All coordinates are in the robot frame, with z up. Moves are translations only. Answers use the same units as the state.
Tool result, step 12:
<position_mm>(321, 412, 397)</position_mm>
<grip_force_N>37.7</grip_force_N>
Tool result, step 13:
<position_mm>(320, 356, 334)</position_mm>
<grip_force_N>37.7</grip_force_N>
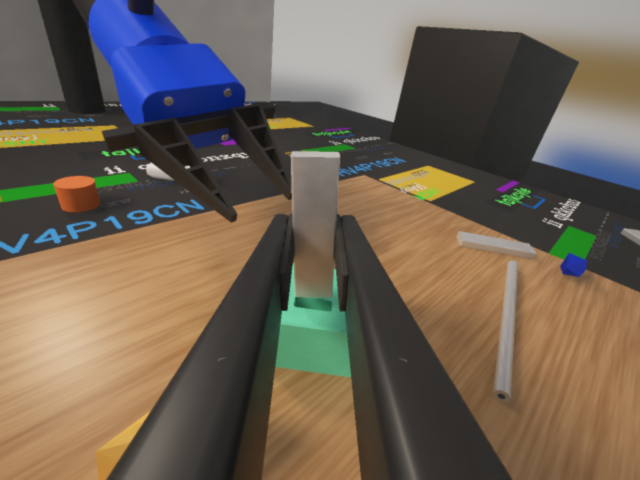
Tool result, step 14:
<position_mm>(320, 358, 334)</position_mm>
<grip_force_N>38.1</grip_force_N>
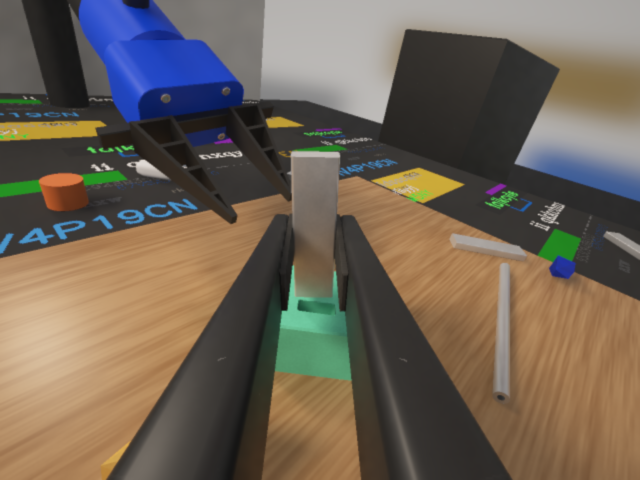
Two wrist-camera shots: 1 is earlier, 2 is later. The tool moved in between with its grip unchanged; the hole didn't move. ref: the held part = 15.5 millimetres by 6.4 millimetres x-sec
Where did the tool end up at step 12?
(321, 412, 397)
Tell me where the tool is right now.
(320, 358, 334)
